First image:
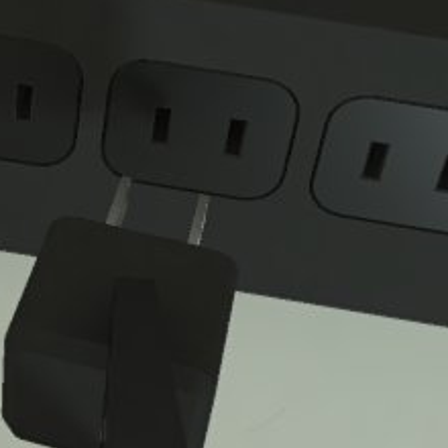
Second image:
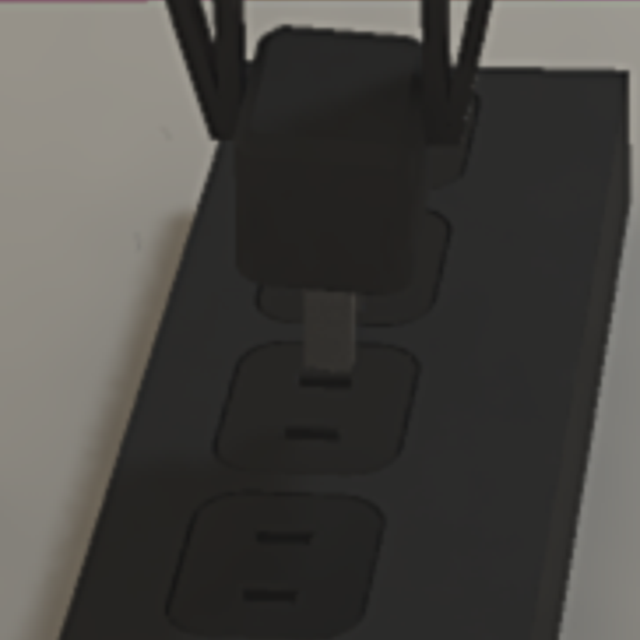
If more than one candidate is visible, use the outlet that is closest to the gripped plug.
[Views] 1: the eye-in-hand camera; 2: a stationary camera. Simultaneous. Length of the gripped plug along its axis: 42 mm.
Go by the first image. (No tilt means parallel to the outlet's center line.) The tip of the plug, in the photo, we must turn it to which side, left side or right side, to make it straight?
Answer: left
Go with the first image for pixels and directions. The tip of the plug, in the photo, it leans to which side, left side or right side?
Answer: right
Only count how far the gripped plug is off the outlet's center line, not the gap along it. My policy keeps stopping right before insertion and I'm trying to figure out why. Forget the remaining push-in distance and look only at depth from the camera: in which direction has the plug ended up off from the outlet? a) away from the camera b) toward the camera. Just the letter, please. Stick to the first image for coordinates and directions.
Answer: a
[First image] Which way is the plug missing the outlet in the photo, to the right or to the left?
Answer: It's missing it to the left.
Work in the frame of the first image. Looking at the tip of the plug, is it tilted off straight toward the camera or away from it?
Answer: Toward
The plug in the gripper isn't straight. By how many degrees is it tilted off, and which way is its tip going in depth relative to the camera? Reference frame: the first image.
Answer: 4°, tip toward the camera
